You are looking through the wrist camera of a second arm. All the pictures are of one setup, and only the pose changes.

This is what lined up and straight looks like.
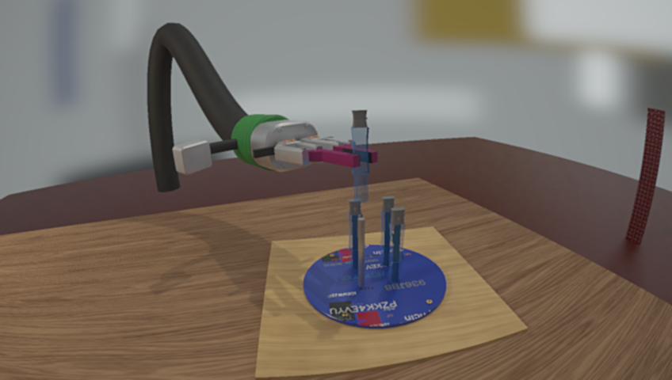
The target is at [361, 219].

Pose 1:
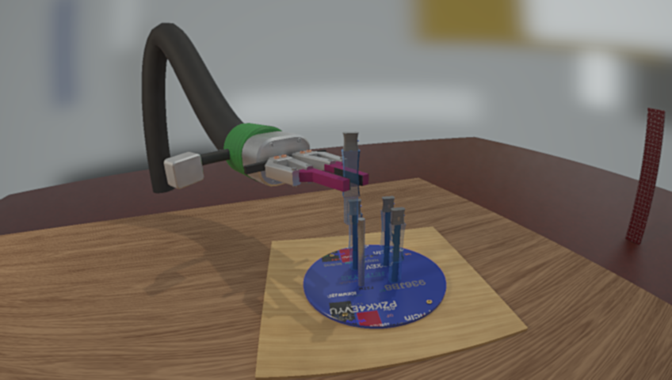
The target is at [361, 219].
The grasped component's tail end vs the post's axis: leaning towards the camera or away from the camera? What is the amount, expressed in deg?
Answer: 2° towards
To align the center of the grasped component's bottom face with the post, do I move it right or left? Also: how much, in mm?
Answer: 9 mm right

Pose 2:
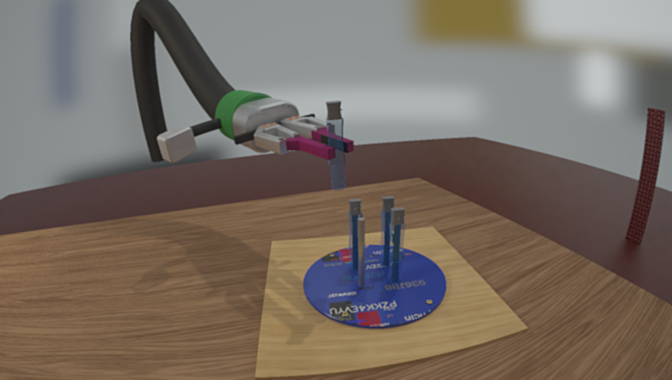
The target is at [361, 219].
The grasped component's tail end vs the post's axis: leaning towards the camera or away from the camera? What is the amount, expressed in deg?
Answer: 11° towards
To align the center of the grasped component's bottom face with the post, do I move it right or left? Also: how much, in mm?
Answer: 19 mm right

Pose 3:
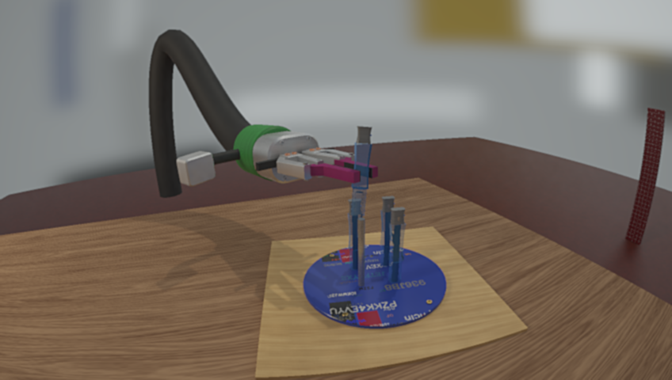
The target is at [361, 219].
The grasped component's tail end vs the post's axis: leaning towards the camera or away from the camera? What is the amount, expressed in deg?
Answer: 5° away
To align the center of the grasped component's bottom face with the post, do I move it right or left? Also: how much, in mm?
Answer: 3 mm right

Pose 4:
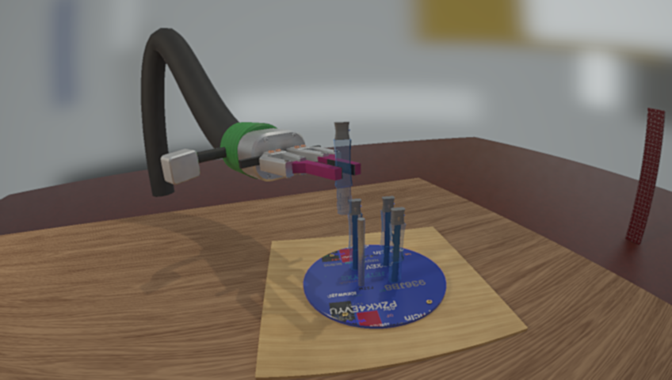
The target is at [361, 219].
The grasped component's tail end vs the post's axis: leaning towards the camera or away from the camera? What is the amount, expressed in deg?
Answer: 0°
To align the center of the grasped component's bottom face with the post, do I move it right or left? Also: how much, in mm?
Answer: 14 mm right
